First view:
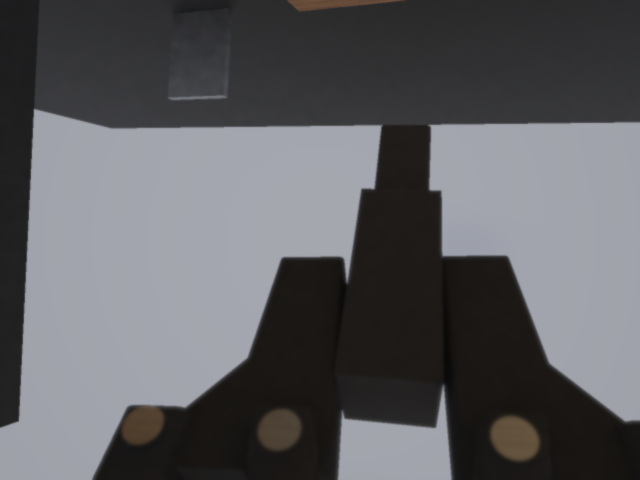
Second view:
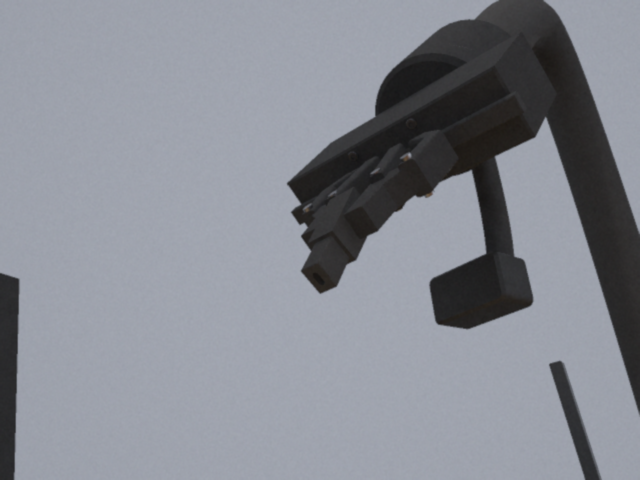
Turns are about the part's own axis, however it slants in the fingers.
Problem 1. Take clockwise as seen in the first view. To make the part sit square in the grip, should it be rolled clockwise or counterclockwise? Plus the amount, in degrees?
Clockwise, 0.3°
